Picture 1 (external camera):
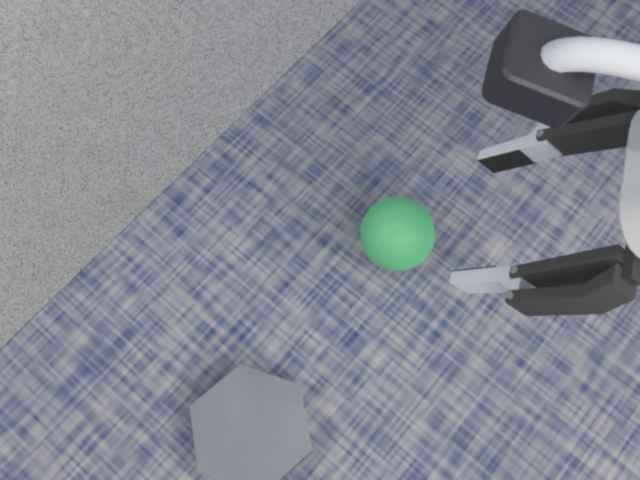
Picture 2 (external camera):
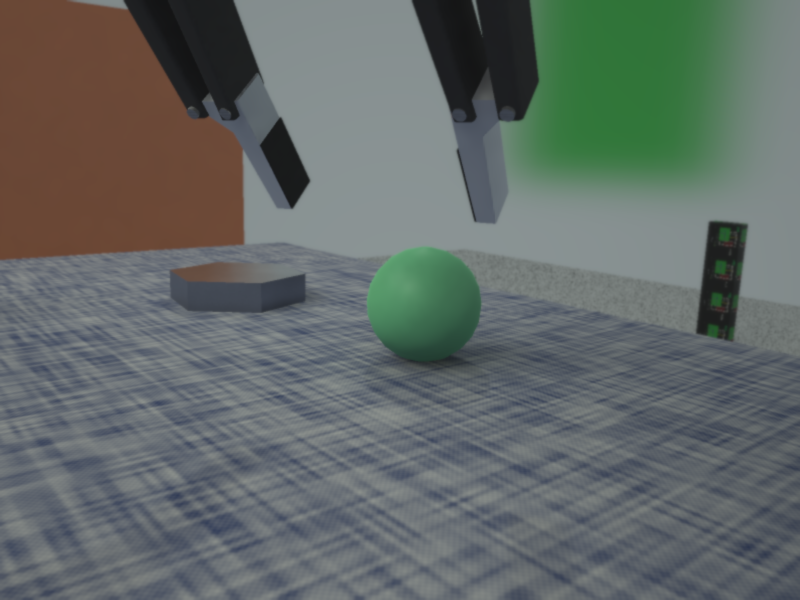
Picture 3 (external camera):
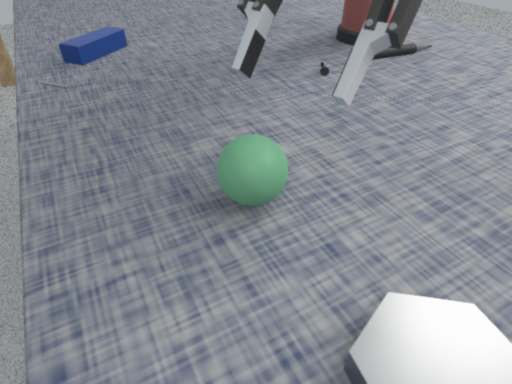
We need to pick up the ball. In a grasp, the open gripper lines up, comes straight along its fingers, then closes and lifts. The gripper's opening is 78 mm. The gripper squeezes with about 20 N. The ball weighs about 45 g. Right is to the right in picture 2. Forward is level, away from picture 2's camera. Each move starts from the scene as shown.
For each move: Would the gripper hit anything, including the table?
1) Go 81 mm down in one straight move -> Yes.
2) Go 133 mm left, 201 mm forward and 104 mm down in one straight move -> Yes.
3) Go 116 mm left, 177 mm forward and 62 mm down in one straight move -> Yes.
